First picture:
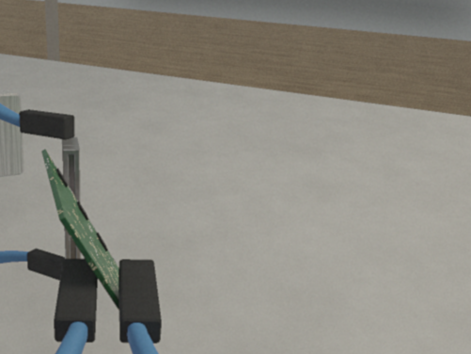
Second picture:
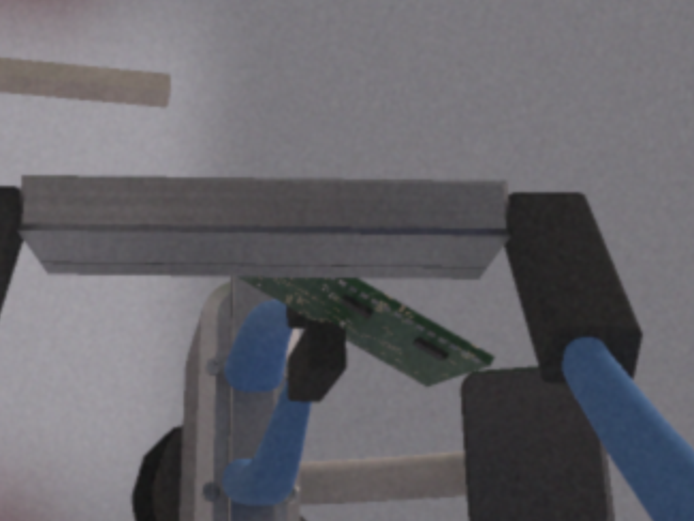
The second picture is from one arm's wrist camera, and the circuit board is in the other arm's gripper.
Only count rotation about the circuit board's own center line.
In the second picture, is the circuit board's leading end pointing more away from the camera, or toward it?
Toward
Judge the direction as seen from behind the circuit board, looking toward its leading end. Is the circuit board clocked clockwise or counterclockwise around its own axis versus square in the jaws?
Counterclockwise
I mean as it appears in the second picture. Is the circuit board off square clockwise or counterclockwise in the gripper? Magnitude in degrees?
Clockwise, 29°
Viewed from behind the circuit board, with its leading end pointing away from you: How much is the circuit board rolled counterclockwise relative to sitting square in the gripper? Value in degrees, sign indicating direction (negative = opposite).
+29
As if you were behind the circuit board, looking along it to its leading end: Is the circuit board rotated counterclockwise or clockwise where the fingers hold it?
Counterclockwise
